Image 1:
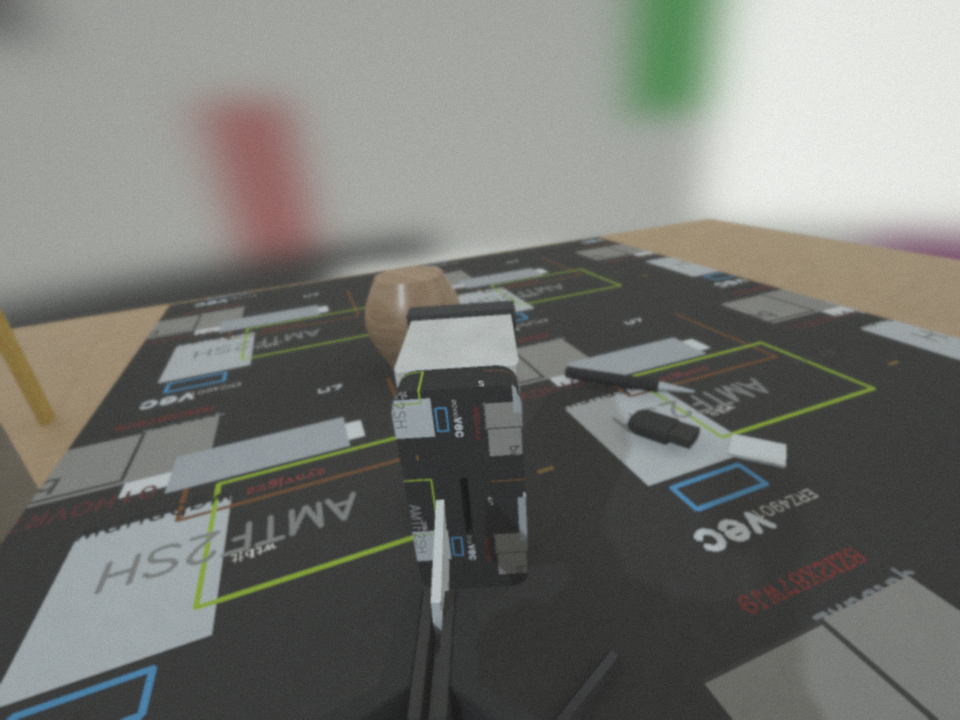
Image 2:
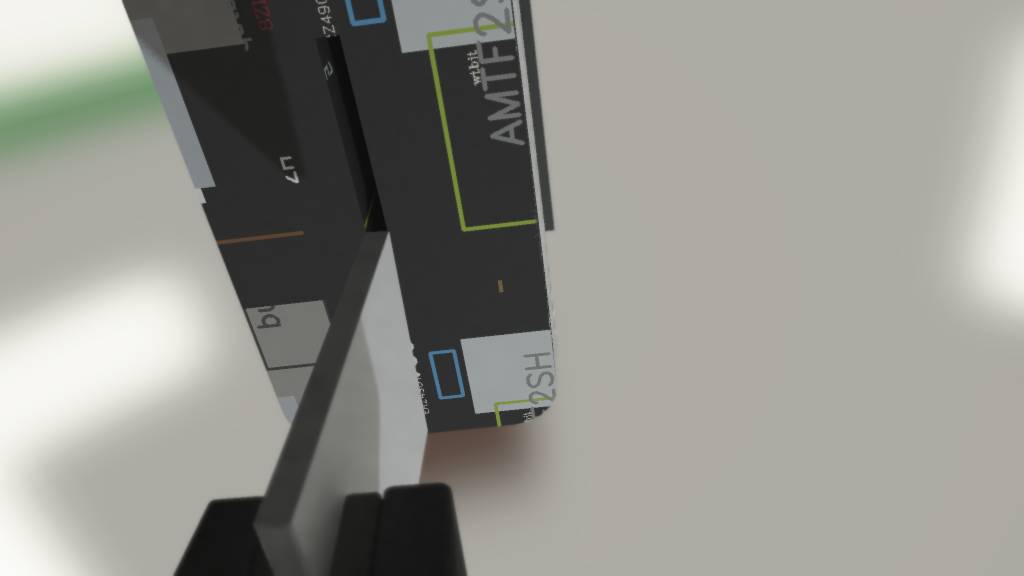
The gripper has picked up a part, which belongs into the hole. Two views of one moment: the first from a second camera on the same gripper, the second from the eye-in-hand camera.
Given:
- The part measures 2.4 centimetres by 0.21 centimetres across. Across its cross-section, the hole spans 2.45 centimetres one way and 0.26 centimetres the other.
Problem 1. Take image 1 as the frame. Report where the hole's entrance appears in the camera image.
(466, 507)
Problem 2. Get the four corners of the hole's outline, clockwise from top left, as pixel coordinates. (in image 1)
(459, 478), (467, 477), (473, 534), (465, 535)
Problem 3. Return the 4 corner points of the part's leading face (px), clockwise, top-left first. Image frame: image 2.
(365, 231), (389, 230), (427, 428), (408, 429)
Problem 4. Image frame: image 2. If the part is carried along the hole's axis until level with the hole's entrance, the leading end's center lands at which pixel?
(419, 226)
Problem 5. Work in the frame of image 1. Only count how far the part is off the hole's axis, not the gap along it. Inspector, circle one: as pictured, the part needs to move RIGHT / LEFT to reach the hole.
Right
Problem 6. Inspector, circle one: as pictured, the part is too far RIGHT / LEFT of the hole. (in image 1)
Left
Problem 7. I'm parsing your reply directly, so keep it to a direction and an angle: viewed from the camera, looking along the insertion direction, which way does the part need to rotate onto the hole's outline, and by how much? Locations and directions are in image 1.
counterclockwise 2°
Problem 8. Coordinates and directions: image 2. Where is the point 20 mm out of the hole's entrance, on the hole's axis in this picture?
(320, 232)
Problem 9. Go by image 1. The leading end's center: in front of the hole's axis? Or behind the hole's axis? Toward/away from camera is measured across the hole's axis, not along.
In front
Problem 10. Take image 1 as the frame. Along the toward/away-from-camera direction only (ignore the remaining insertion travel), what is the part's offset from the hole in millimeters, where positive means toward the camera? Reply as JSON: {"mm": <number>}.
{"mm": 10.4}
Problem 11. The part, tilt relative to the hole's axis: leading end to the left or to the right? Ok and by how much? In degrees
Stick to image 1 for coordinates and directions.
3 deg left
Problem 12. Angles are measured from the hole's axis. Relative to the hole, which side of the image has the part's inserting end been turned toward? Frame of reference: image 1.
Left
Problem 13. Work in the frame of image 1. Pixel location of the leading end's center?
(442, 532)
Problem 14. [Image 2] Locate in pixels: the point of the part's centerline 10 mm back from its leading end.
(381, 409)
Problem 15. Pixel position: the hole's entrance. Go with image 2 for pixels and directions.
(354, 145)
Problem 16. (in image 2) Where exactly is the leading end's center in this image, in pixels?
(399, 338)
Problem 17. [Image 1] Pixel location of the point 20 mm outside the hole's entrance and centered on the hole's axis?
(465, 554)
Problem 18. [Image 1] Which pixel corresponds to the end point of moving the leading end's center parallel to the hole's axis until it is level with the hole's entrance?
(447, 481)
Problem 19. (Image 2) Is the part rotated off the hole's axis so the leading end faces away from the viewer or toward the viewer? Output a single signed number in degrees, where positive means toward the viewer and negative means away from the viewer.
+1
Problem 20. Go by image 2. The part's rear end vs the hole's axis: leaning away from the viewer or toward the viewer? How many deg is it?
1 deg away
